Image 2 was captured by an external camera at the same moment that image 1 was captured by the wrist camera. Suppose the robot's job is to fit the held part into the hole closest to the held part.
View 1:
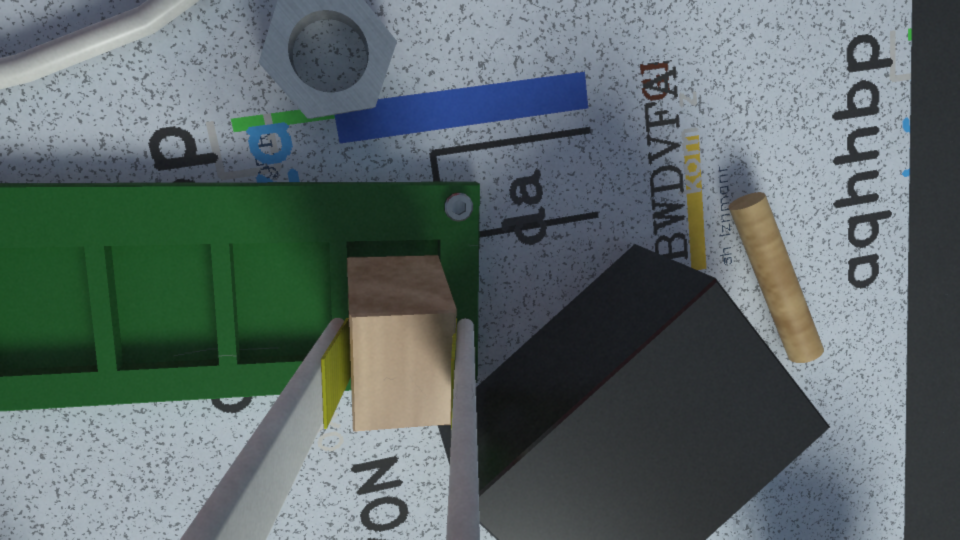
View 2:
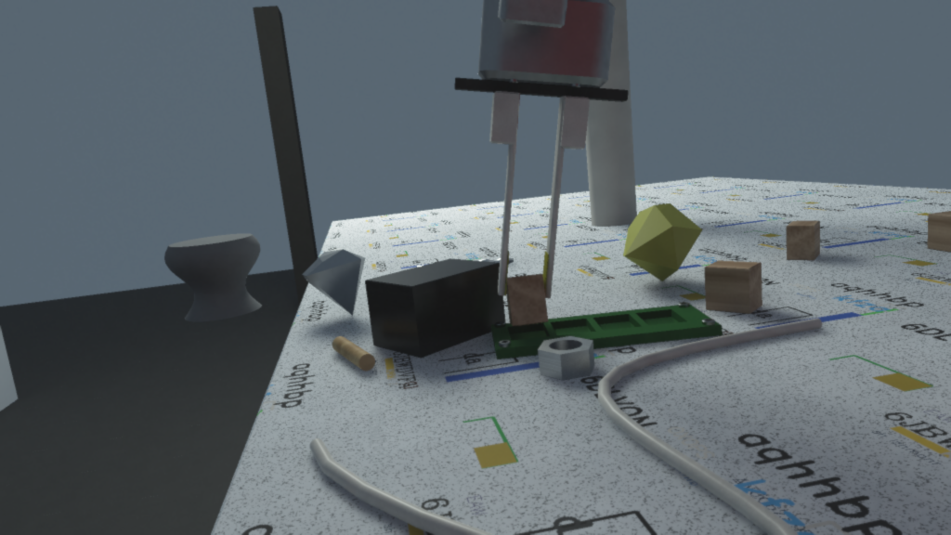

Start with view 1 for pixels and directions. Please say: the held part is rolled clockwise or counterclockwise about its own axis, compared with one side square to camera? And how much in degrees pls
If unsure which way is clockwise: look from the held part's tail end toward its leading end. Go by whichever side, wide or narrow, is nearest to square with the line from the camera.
Clockwise, 8 degrees
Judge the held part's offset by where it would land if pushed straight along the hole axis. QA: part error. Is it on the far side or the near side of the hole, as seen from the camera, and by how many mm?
Far side, 1 mm
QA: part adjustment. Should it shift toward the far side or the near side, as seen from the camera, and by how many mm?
Near side, 1 mm
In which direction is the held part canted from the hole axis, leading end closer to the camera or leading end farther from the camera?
Closer
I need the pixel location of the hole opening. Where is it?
[395, 299]
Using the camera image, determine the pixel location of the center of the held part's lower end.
[393, 308]
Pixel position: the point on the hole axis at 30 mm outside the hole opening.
[405, 336]
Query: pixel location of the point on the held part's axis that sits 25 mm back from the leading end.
[402, 364]
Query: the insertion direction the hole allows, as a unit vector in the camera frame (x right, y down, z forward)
[-0.19, -0.21, 0.96]
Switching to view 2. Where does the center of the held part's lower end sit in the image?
[528, 323]
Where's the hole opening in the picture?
[527, 331]
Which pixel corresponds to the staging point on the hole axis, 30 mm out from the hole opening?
[523, 282]
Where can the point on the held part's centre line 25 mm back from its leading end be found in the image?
[523, 281]
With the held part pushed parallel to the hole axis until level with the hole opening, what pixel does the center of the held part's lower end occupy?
[529, 330]
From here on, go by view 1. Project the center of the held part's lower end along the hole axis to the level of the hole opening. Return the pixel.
[391, 303]
